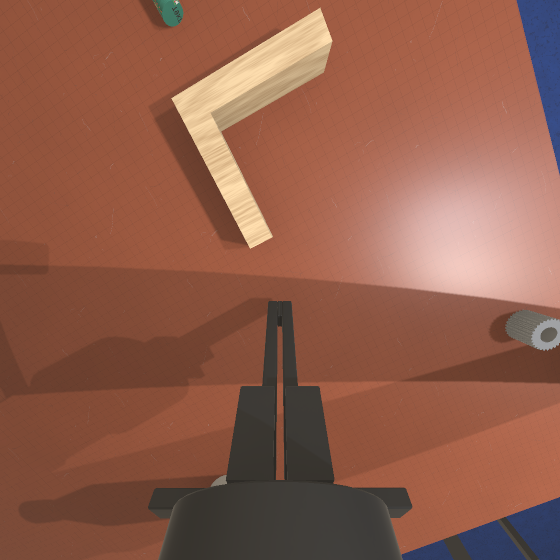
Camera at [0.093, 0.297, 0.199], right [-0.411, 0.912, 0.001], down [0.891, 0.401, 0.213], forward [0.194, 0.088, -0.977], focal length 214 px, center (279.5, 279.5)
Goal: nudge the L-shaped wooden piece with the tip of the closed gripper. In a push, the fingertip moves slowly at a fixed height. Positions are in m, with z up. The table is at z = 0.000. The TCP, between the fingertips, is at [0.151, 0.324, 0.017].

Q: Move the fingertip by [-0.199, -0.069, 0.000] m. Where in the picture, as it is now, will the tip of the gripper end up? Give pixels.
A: [307, 15]

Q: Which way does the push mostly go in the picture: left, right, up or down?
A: up

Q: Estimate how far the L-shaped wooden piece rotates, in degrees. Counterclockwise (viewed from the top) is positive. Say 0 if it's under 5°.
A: 20

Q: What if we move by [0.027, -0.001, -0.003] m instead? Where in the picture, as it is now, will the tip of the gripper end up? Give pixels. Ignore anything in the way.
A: [266, 330]

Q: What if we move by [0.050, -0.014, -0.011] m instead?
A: [245, 341]

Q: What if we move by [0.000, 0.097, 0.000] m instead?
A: [374, 347]
